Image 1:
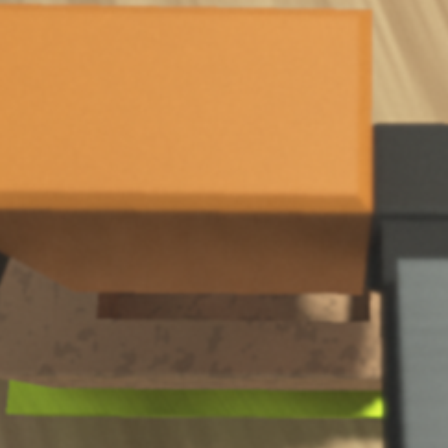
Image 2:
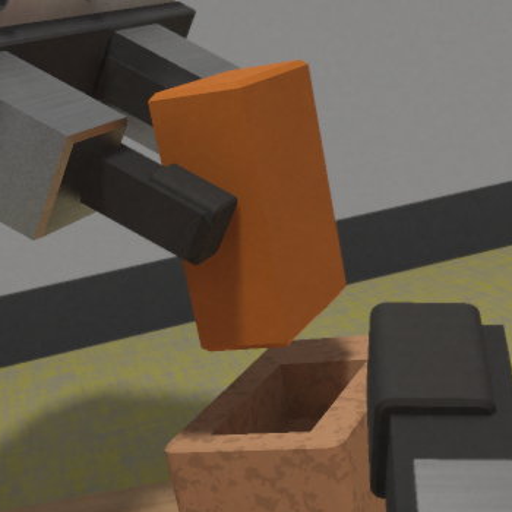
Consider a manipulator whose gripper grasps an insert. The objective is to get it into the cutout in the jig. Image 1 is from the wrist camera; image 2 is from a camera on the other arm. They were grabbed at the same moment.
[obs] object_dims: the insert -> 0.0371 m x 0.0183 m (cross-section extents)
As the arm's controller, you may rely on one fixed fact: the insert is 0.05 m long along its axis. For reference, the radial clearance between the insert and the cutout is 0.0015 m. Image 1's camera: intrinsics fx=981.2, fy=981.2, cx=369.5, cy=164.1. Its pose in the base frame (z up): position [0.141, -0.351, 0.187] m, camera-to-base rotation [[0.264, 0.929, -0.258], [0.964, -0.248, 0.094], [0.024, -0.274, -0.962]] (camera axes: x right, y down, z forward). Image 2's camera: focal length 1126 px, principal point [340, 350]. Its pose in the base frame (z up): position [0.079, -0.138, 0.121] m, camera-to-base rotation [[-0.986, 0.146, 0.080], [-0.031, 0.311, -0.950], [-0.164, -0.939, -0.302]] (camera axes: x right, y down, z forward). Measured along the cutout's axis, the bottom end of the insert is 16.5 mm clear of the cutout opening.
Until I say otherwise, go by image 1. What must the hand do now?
It's lined up and straight, so guide it straight in.
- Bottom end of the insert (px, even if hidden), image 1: [222, 225]
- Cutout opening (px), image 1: [237, 248]
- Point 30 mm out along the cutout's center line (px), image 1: [210, 200]
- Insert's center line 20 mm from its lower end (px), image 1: [201, 188]
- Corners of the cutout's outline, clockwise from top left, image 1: [107, 177], [371, 180], [370, 321], [96, 319]
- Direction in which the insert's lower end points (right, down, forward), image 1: [-0.02, 0.27, 0.96]
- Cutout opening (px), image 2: [293, 395]
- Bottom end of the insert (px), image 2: [279, 320]
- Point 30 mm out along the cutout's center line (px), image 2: [267, 257]
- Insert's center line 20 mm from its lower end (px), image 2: [260, 226]
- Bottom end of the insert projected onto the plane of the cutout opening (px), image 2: [293, 394]
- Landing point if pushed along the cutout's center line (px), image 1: [236, 249]

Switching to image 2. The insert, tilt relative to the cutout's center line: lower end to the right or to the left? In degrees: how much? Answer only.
0°
